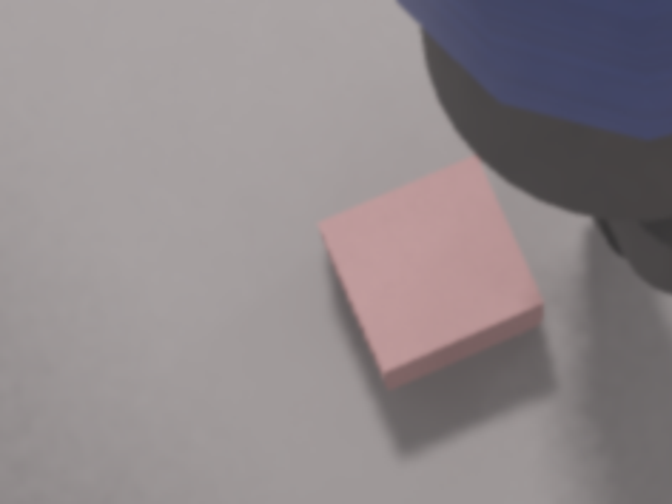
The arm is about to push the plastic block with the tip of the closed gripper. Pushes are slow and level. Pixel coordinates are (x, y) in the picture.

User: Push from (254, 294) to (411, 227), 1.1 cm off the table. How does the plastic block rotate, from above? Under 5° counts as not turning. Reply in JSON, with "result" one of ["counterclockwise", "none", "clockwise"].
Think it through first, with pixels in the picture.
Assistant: In the picture, it goes mostly right.
The center of mass is at (431, 273).
The push's line passes above the center of mass.
Pushing right, above the center of mass, turns it clockwise.
Answer: {"result": "clockwise"}
